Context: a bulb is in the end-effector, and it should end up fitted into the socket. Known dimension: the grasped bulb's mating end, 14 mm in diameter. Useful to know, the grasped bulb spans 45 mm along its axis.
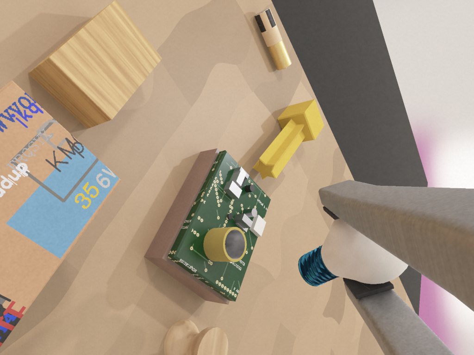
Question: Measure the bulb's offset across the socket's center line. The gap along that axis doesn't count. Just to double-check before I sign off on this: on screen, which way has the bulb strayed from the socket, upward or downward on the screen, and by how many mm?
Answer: Downward, 11.5 mm
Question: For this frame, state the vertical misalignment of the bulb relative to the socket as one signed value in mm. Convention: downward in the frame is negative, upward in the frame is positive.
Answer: -11.5 mm
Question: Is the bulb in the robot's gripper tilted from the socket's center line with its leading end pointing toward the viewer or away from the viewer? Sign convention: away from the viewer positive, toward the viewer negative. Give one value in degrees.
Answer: 12
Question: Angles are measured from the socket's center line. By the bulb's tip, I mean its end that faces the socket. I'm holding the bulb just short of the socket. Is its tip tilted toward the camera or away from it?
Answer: Away from the camera.
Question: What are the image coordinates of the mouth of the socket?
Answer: (235,244)
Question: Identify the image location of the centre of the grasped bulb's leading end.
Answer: (309,270)
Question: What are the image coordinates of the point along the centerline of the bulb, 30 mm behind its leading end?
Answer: (366,243)
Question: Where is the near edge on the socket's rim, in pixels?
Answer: (225,243)
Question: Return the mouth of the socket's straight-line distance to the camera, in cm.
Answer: 18.1 cm
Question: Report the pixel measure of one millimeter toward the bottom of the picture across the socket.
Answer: 1.9
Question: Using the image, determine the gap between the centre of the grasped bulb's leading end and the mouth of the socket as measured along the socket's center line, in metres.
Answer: 0.0462 m
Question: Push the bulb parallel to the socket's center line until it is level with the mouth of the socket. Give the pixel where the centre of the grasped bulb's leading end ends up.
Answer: (230,266)
